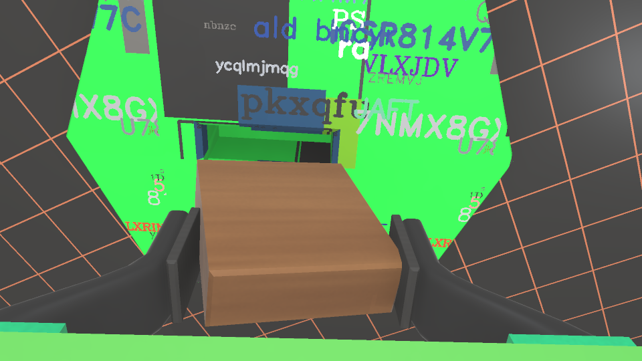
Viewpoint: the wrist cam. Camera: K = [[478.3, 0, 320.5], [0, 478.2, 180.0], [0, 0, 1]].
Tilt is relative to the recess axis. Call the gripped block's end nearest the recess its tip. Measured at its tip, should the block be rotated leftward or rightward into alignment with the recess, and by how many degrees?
Rightward, 16°
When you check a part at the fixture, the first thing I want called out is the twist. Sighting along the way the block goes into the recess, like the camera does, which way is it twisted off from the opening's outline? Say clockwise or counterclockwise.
clockwise
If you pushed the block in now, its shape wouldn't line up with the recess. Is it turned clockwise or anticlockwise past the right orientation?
It's turned clockwise past it.
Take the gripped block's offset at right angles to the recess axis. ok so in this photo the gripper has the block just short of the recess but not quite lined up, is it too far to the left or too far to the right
too far to the right
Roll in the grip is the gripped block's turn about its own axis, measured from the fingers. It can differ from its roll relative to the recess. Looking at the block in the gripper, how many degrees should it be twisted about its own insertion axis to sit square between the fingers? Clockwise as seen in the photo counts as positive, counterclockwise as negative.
-6°
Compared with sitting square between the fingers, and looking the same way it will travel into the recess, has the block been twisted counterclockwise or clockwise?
clockwise
